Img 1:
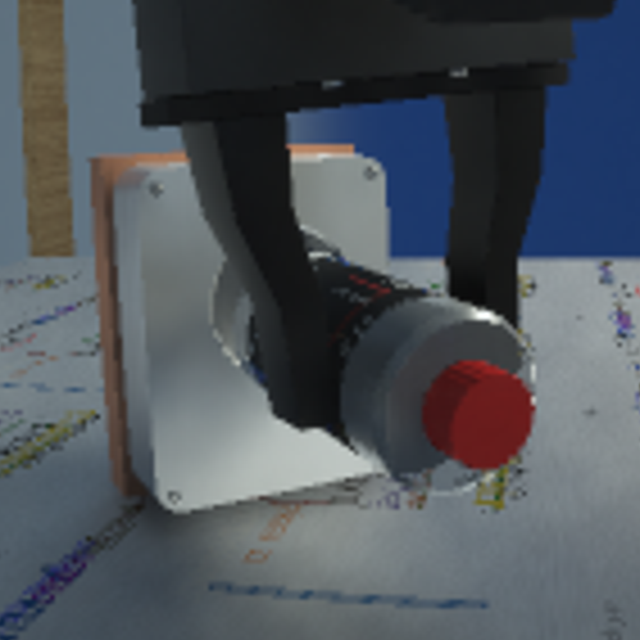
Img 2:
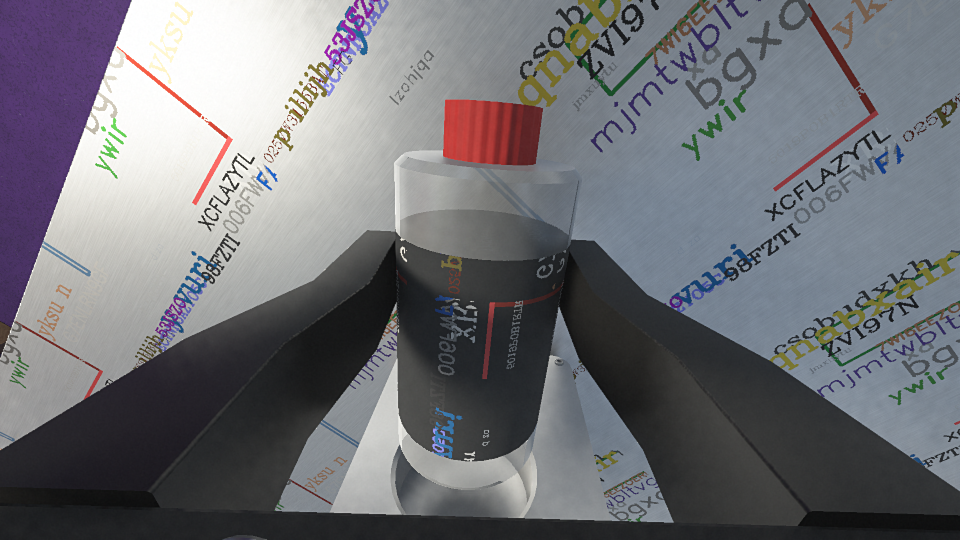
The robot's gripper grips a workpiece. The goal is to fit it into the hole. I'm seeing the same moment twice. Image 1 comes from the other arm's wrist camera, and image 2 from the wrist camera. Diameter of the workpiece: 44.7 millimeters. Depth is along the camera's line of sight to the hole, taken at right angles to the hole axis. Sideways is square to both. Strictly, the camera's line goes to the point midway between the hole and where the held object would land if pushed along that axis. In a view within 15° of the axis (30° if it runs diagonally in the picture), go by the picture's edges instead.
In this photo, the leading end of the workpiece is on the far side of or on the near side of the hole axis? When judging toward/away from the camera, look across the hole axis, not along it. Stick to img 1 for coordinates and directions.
far side
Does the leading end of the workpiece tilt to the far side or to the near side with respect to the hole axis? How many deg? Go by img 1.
0°
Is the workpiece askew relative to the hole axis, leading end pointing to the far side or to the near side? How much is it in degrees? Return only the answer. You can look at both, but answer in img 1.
0°
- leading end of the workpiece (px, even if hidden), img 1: [299, 323]
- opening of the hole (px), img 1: [283, 301]
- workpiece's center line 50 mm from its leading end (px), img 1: [381, 365]
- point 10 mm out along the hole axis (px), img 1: [298, 307]
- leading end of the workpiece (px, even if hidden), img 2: [466, 430]
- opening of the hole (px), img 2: [464, 464]
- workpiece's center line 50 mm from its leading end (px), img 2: [477, 298]
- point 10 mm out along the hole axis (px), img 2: [465, 443]
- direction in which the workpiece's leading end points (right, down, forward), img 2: [-0.08, 0.92, 0.38]
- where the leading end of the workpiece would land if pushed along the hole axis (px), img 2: [465, 451]
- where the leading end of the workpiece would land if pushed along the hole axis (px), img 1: [285, 317]
